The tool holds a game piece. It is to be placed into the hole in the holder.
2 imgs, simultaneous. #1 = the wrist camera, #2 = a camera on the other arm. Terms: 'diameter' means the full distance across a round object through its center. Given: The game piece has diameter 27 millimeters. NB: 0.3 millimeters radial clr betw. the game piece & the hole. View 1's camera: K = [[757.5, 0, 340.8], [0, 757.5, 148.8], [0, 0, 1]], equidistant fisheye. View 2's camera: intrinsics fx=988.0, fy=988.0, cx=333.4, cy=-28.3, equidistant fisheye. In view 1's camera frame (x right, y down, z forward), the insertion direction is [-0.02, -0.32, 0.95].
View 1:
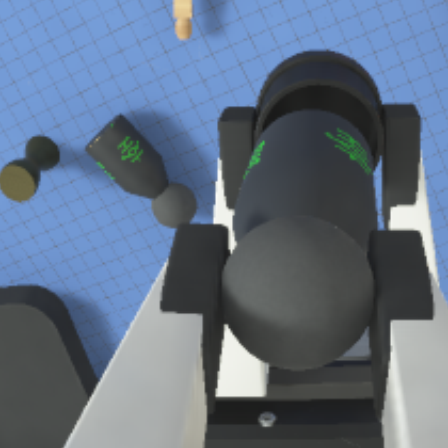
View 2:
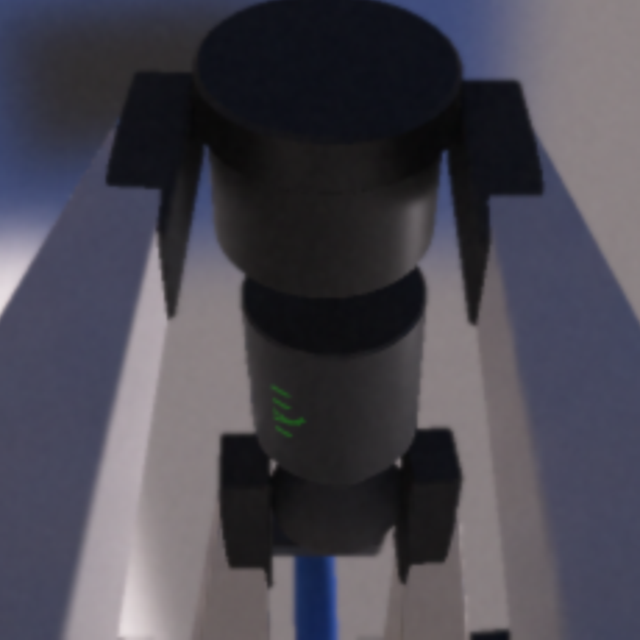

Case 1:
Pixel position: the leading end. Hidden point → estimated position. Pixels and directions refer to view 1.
(312,167)
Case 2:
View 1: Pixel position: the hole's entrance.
(319,141)
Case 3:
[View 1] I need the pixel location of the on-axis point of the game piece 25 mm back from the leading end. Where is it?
(306,214)
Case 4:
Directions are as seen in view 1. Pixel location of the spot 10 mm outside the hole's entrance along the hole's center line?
(319,155)
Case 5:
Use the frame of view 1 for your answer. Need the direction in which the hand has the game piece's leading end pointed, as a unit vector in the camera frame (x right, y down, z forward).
[0.01, -0.34, 0.94]
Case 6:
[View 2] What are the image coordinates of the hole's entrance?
(324,220)
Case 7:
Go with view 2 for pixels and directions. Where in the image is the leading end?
(333,288)
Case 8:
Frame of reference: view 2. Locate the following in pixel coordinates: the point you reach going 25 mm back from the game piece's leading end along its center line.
(335,395)
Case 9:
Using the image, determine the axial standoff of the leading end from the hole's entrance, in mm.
11.3
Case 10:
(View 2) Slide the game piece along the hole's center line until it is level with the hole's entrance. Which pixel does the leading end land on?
(335,231)
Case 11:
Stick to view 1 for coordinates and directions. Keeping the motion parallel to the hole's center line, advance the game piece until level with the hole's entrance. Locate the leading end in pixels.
(312,150)
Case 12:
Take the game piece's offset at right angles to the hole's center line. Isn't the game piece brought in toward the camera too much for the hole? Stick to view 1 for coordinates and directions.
No
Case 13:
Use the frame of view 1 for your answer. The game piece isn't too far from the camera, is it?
Yes, it is.
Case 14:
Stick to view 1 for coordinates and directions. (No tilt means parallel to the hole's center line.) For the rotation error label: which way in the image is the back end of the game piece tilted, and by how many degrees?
Left, 2°
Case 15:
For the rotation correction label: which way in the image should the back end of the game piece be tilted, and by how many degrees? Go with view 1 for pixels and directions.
Right, 2°
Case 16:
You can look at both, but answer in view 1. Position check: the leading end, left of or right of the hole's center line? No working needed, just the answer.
left
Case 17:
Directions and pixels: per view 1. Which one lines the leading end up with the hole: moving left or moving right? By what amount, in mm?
1.5 mm right
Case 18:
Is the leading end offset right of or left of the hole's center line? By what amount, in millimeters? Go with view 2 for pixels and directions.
1.6 mm right
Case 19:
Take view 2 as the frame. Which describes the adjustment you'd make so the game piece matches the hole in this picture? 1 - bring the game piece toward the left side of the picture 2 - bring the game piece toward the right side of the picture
1
